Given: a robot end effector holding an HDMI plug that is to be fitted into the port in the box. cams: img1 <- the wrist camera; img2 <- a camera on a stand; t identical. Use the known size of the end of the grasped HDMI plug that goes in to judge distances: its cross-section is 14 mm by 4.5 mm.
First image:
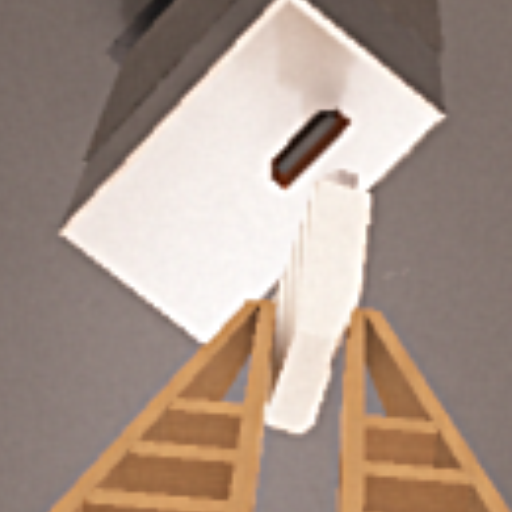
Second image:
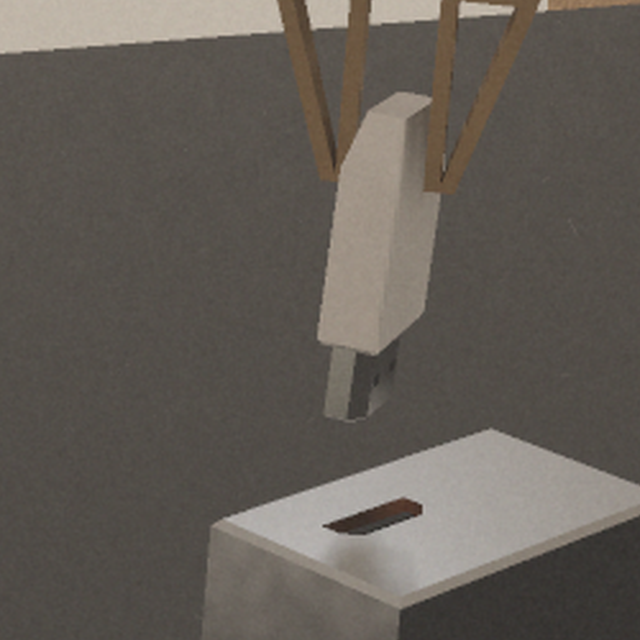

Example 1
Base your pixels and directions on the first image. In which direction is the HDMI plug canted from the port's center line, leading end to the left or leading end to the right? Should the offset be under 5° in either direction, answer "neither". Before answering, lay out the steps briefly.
Leading end at [326, 213]
30 mm back along its center line: [304, 352]
If it were straight, that would be at [317, 347]
The difference has a component of 12.2 px to the left
At about 9.0 px/mm, that's 12.2 / 9.0 = 1.4 mm
Its tail end leans asin(1.4 / 30) = 3° that way, so its leading end points to the right
Final answer: neither
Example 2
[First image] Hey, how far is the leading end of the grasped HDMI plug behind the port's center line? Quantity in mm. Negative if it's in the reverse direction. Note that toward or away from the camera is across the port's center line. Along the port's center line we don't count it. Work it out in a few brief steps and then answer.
The first image: leading end at [326, 213], port at [306, 146]
The second image: leading end at [360, 404], port at [378, 517]
Let g be the gap along the axis, d the offset away from the first image's camera, and s the offset to the right in the first image
s ≈ 3.4 mm
In the first image it looks 8.2 mm out along the axis: 0.45 g + 0.89 d - 0.02 s = 8.2
In the second image it looks 12.5 mm out along the axis: 0.93 g + 0.37 d + 0.02 s = 12.5
Solving: g = 12.1 mm, d = 3.2 mm
Final answer: 3.2
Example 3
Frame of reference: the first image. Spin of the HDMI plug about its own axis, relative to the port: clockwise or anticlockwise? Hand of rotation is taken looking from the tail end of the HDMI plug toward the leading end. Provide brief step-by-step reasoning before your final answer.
Across its leading end, its midline runs from [309, 208] to [342, 218]
Matched to the port, that would run from [313, 202] to [339, 224]
So it's rolled about 24° anticlockwise
Final answer: Anticlockwise
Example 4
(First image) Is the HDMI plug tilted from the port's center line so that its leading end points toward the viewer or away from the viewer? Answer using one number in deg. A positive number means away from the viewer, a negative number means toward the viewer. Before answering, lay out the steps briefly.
If it were straight, the HDMI plug would be seen about 29° from end-on
It's seen about 31° from end-on
Its tail end leans 31 - 29 = 2° away from the viewer, so its leading end points toward the viewer
Final answer: -2
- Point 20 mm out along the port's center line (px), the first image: [298, 219]
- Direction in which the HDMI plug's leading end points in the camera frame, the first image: [0.09, -0.31, 0.95]
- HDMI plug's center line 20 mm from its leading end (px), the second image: [384, 236]
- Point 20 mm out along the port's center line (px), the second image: [394, 351]
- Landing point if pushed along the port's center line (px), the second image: [351, 504]
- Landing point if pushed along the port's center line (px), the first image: [329, 169]
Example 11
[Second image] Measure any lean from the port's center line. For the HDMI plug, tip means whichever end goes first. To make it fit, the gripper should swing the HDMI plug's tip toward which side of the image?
Right
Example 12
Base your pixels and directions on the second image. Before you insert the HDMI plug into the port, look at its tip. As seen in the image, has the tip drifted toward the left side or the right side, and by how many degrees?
The left side, 3 degrees
